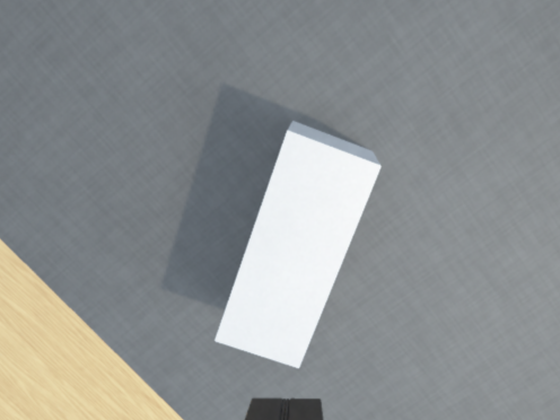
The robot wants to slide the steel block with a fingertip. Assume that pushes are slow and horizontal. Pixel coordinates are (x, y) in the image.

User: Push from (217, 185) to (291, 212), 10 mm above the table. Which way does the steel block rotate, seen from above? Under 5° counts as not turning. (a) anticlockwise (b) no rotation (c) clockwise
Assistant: c
